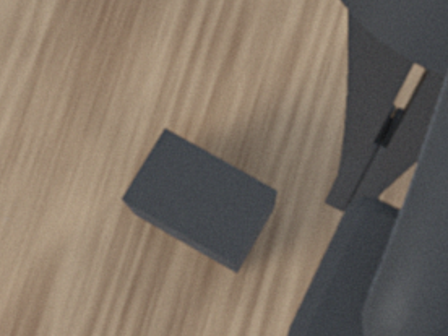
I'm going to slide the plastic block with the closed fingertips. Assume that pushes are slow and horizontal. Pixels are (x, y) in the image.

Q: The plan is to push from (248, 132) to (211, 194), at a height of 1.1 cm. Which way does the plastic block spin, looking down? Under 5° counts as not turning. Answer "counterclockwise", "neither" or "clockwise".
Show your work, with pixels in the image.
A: In the image, it goes mostly down.
The center of mass is at (202, 203). Projected to the push's height, it's at (204, 208).
The push's line passes through the center of mass.
Pushing down, through the center of mass, slides it with almost no turn.
Answer: neither
